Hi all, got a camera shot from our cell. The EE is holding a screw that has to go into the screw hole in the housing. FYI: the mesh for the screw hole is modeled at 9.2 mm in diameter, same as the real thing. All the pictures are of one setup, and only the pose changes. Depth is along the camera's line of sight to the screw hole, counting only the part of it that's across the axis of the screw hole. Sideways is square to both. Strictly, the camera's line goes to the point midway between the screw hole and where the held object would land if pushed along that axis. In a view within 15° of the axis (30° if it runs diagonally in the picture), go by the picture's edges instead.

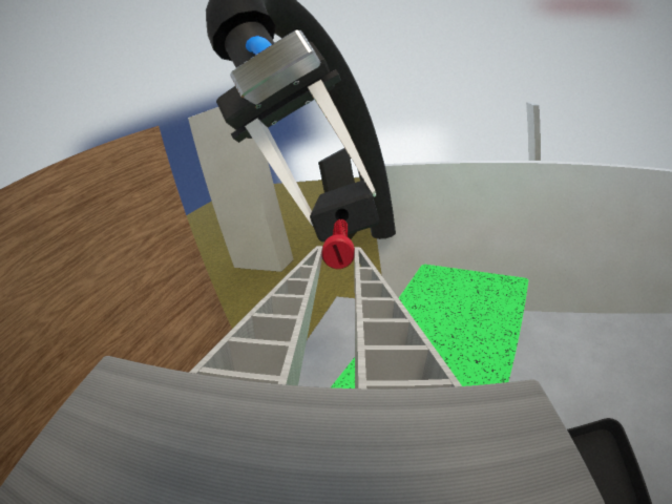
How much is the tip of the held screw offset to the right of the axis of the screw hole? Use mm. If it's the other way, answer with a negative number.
0.0
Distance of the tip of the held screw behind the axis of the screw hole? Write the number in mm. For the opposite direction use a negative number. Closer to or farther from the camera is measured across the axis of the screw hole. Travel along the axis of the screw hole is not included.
0.0
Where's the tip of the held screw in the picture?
[341, 225]
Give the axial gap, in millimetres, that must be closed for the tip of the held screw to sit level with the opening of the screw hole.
Can't tell exactly from this far: about 21 to 44 mm. A closer look would settle it.

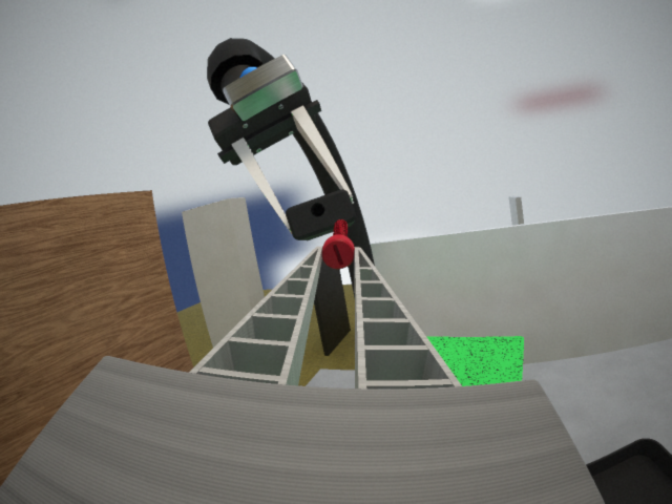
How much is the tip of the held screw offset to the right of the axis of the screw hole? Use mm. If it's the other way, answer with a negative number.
15.1
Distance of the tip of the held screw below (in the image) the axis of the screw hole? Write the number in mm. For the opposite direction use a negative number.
11.4
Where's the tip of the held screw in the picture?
[341, 225]
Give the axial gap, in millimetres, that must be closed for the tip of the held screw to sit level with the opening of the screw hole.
Can't tell exactly when looking along the axis: about 17 to 39 mm. A look from the side would settle it.

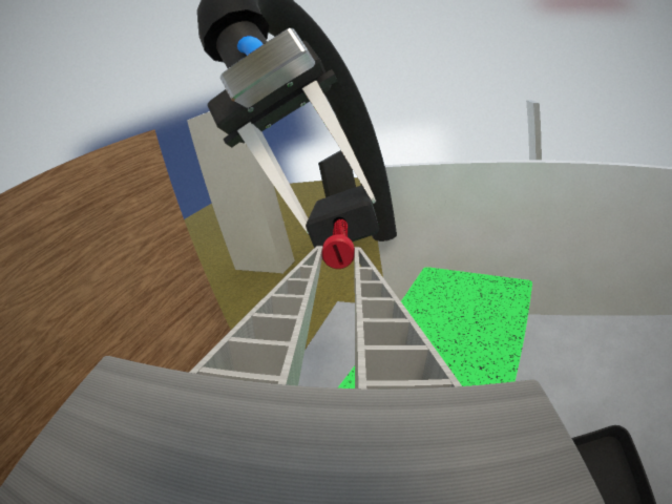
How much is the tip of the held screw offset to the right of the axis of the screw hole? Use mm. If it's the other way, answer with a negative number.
1.0
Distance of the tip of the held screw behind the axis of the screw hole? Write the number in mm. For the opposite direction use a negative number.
-2.4
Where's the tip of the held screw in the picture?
[341, 225]
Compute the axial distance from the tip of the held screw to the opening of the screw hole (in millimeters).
11.3 mm

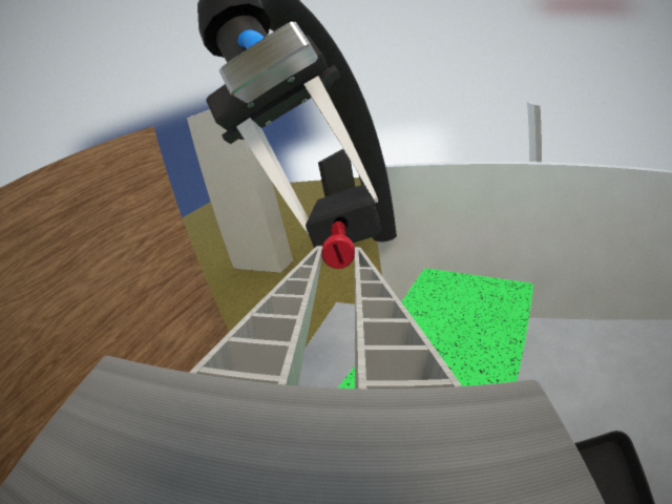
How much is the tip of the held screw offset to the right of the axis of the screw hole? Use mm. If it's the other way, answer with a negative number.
-1.3
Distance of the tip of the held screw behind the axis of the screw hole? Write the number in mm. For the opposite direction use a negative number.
1.2
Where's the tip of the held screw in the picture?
[338, 227]
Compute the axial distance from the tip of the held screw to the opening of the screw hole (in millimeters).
4.6 mm

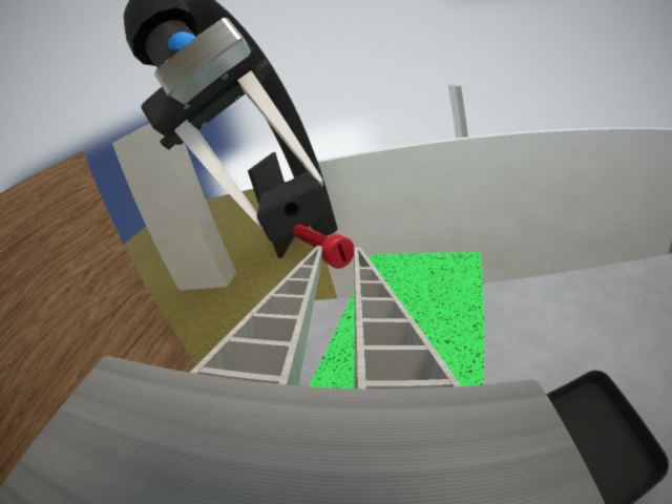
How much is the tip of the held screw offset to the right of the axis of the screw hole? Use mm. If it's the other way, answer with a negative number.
3.2
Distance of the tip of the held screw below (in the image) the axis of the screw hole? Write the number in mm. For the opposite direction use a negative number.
9.6
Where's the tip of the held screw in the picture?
[299, 230]
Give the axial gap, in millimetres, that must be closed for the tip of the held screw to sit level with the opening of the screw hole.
Can't tell exactly when looking along the axis: about 10 to 30 mm. A look from the side would settle it.

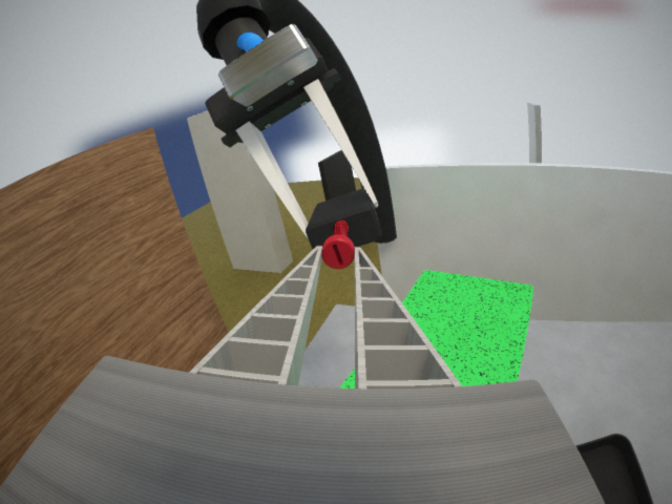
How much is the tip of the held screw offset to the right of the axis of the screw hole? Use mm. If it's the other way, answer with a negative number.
0.2
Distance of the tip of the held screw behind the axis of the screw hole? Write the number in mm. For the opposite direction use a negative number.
-2.5
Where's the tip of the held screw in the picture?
[341, 226]
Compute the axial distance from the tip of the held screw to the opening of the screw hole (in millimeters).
2.5 mm

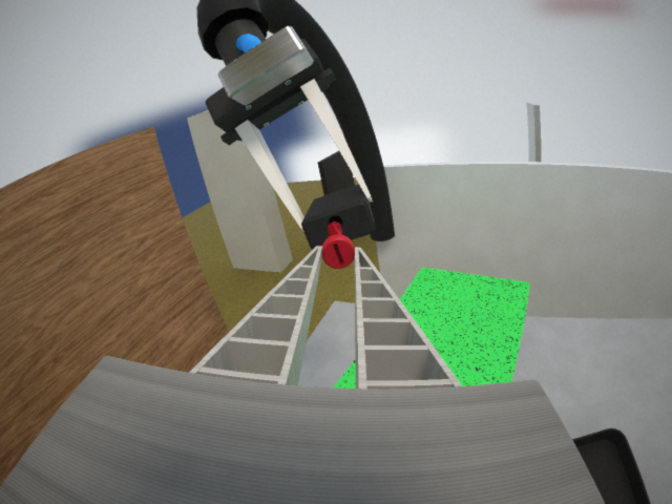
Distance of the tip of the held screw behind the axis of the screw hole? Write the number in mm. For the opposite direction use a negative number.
0.3
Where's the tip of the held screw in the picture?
[334, 228]
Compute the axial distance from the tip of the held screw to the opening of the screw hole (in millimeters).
10.8 mm

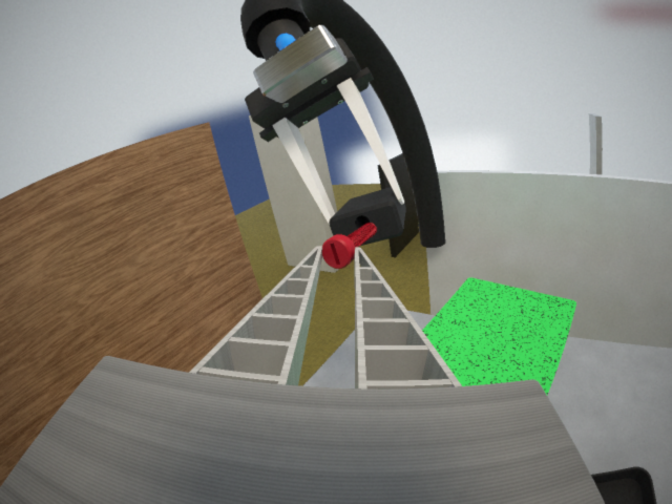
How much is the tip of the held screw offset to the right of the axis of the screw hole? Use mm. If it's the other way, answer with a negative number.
6.1
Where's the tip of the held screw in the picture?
[370, 229]
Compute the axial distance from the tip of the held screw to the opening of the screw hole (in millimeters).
10.3 mm
